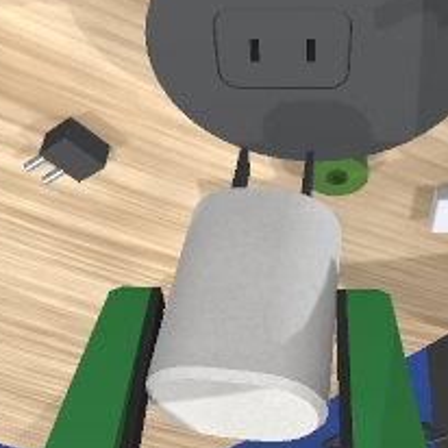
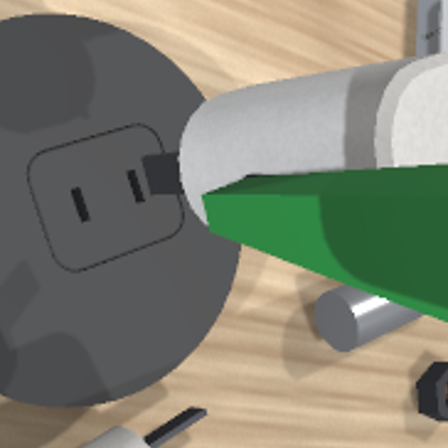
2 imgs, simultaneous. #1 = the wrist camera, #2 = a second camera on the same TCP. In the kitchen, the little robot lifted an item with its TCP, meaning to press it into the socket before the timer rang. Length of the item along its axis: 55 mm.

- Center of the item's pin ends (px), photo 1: (278, 160)
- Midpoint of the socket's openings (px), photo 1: (282, 50)
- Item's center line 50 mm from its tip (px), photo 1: (238, 386)
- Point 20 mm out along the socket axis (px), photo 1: (279, 116)
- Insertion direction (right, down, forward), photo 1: [0.00, -0.69, 0.72]
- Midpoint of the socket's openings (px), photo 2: (108, 195)
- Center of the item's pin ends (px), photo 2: (179, 163)
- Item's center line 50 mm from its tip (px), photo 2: (426, 145)
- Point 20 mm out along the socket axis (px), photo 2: (152, 179)
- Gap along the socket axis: 31 mm
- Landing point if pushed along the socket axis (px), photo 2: (106, 190)
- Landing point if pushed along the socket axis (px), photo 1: (283, 53)
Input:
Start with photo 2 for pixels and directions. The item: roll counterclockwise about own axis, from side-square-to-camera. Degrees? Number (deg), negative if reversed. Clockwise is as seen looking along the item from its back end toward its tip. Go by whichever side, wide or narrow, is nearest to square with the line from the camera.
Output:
+12
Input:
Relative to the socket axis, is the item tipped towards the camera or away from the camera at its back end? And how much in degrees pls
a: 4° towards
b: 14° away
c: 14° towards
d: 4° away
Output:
d
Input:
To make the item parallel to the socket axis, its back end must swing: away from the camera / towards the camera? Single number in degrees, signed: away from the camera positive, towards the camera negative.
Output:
-4
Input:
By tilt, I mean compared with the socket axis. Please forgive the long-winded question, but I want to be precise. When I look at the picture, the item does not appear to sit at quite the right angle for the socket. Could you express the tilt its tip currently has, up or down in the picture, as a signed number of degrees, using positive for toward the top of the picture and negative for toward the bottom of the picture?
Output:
+9°
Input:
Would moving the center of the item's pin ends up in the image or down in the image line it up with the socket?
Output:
Down
